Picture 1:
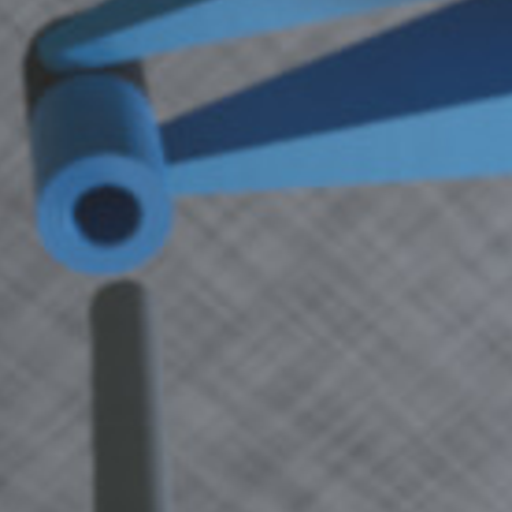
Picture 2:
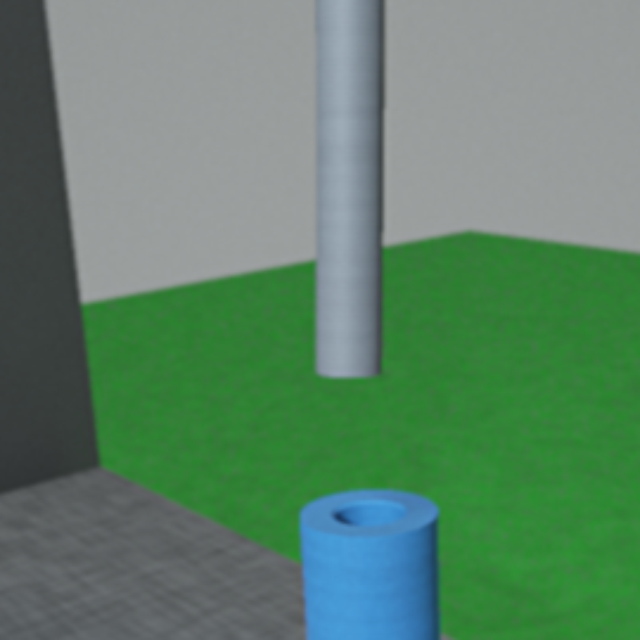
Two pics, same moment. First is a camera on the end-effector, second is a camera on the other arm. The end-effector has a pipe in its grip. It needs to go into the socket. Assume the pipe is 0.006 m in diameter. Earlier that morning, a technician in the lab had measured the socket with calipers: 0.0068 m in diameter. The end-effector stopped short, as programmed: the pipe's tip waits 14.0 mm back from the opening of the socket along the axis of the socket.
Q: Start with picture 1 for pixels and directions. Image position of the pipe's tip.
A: (123, 308)

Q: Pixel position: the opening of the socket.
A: (105, 216)

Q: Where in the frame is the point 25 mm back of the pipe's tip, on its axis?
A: (130, 474)

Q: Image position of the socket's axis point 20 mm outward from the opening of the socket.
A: (123, 334)

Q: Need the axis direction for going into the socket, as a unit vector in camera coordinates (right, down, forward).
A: [-0.08, -0.54, 0.84]

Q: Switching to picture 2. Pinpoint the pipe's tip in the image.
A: (349, 371)

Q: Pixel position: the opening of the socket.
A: (369, 512)

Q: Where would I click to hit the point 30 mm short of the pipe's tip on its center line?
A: (350, 30)

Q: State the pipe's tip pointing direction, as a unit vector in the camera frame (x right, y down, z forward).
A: [0.00, 0.97, 0.23]

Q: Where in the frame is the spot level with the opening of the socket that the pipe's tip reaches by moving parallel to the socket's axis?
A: (355, 514)

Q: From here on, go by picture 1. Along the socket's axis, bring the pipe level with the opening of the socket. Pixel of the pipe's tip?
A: (110, 227)

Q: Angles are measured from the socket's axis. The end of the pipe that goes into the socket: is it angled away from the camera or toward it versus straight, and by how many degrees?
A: Away from the camera, 3°

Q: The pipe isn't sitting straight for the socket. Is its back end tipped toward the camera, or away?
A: Toward

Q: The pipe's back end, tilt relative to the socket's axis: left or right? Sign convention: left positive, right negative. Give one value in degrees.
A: 3

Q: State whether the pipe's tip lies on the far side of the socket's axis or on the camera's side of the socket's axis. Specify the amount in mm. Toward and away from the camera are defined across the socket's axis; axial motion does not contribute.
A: far side, 1.3 mm

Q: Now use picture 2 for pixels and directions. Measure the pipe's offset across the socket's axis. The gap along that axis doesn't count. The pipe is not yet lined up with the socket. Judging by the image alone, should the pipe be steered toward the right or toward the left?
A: Toward the right

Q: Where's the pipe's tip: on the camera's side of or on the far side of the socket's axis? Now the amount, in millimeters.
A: camera's side, 0.4 mm
